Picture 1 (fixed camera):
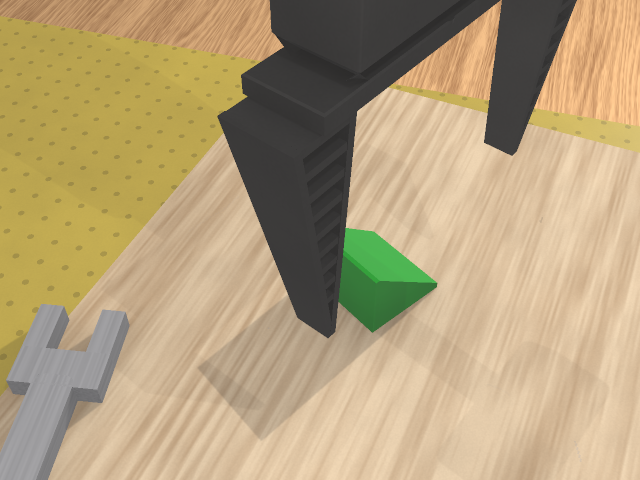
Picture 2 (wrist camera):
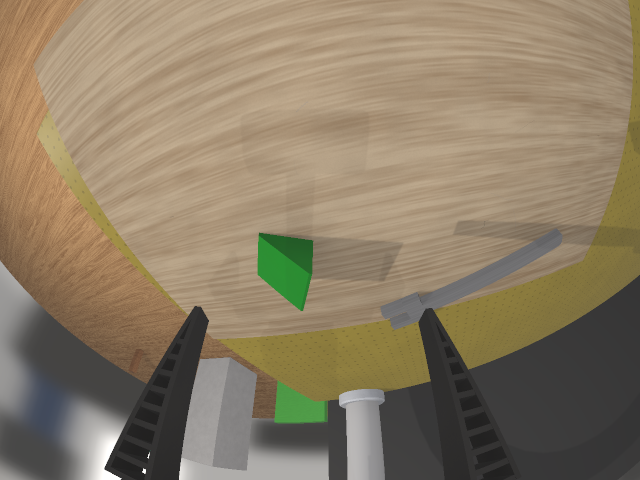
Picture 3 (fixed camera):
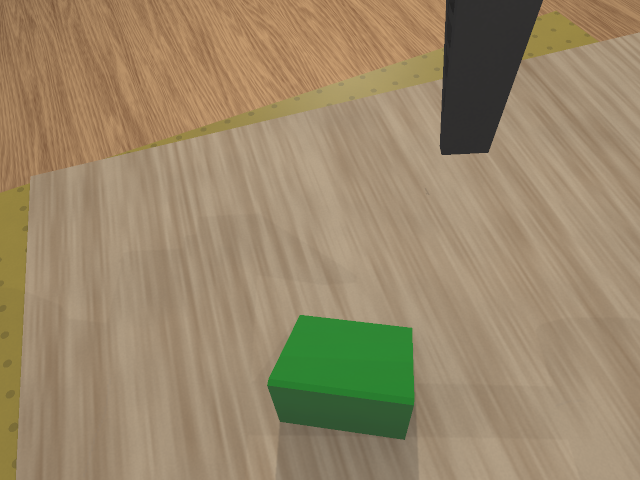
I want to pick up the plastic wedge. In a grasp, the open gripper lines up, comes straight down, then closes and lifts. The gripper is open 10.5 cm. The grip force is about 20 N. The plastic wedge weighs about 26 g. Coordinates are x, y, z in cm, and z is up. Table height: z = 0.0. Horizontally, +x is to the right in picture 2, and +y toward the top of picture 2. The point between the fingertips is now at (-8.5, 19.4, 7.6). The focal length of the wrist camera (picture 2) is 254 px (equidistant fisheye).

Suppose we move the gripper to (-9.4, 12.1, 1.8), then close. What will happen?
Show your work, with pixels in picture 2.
Open fingertips: (242, 305) and (367, 307)
Their height above the table: 1.8 cm
Way in: clear.
Between the pads: nothing. They close 1.0 cm to the side of it.
Answer: The fingers miss it, and close on air.

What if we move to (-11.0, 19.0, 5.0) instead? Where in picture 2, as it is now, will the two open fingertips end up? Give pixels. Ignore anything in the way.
(182, 278) and (364, 282)

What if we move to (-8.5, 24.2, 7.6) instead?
(166, 237) and (457, 238)

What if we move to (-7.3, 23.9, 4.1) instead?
(225, 192) and (448, 195)

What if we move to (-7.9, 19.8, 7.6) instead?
(213, 310) and (435, 309)

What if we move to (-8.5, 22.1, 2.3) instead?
(220, 206) and (408, 206)

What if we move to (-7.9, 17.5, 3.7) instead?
(241, 281) and (407, 281)

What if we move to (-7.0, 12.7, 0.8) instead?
(270, 293) and (395, 292)
